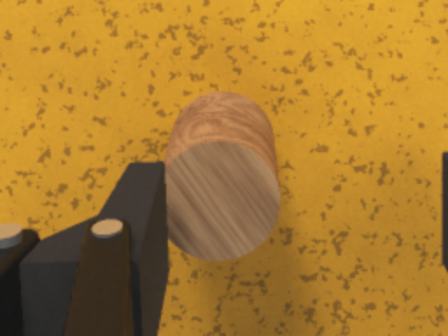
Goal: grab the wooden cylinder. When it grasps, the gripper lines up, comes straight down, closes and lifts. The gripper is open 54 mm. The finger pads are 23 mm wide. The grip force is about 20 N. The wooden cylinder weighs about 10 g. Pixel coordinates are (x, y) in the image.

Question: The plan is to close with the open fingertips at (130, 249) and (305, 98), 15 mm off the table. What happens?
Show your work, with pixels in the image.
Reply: Way in: clear.
The fingers overlap it by 17 mm from their tips.
Width at the pads: 25 mm
Once gripped, the pads press on it head-on.
Weight: about 10 g
Center of mass: (220, 168), 1 mm horizontally from the middle of where it's gripped
The pads can hold that.
Answer: It's held firmly, and lifts cleanly.
